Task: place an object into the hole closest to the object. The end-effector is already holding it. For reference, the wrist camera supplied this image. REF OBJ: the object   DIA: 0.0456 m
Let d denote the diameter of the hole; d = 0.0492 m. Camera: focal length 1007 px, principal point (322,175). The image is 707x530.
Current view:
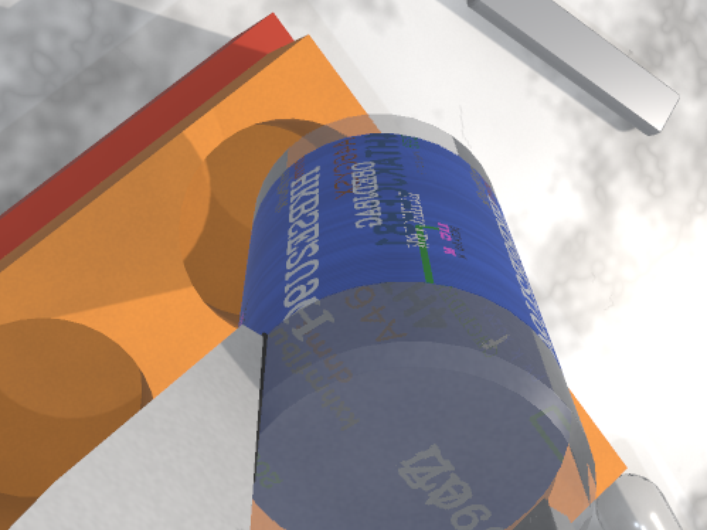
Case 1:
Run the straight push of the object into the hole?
Not yet. Tilt the object's tail end 14° right and 23° toward the top of the picture, pivoting on its leading end. Move the object 7.4 mm left and 3.4 mm toward the bottom of the picture. Then push it straight in.
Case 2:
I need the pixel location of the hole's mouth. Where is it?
(289,229)
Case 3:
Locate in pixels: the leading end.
(375,223)
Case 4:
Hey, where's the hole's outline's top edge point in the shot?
(289,118)
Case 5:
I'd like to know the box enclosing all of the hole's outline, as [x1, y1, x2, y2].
[179, 118, 394, 339]
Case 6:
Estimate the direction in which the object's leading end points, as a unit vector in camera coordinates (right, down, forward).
[0.00, -0.41, 0.91]
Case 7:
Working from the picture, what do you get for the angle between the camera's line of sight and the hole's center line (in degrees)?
14°
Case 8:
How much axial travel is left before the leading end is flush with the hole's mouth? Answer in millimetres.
Can't tell exactly from nearly end-on: probably 20 to 43 mm. A look from the side would settle it.
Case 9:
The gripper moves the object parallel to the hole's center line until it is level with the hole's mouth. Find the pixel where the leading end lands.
(321,213)
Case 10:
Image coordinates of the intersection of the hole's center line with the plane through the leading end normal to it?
(337,243)
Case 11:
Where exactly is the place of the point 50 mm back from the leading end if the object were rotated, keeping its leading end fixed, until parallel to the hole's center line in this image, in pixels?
(488,245)
